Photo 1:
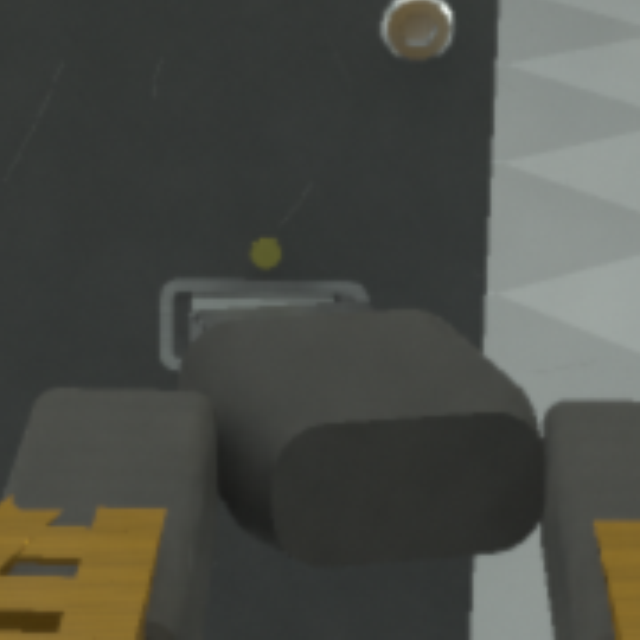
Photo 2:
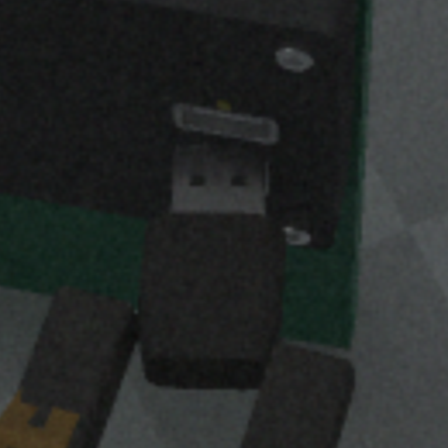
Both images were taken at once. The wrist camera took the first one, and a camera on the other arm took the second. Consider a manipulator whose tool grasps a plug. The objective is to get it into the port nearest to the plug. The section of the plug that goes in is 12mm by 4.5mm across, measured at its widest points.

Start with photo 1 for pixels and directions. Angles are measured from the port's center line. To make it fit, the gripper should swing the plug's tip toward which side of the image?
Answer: Right

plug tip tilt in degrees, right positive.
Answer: -9.9
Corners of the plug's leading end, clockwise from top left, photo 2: [175, 143], [267, 145], [268, 165], [177, 163]
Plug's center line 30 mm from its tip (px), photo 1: [396, 473]
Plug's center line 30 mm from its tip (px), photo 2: [207, 352]
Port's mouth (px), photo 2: [225, 123]
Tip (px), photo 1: [279, 338]
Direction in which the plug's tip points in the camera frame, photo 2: [0.04, -0.80, 0.60]
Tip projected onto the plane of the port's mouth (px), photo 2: [230, 120]
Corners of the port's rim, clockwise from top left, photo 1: [173, 290], [355, 293], [352, 361], [171, 358]
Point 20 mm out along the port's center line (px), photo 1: [280, 445]

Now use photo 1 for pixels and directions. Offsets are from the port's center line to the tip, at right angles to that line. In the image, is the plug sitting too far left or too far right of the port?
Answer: Right

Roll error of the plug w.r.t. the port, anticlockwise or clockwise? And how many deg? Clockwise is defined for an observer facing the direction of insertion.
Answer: Anticlockwise, 1.7 degrees

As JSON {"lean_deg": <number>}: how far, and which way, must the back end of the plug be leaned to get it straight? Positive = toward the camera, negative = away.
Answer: {"lean_deg": -5.4}

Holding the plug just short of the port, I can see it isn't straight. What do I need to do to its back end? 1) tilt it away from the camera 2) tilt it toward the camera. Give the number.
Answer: 1
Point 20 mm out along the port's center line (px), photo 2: [192, 256]
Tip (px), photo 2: [221, 154]
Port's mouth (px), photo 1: [263, 326]

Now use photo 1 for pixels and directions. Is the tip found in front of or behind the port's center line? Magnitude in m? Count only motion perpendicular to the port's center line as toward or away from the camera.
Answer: In front, 0.001 m

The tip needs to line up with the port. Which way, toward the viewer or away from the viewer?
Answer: Away
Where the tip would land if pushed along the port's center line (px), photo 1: [274, 309]
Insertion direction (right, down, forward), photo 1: [-0.03, -0.15, 0.99]

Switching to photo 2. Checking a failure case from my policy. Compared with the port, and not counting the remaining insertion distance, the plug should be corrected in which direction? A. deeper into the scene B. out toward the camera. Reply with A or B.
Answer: A

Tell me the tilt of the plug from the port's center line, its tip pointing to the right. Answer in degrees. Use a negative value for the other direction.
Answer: -7.7
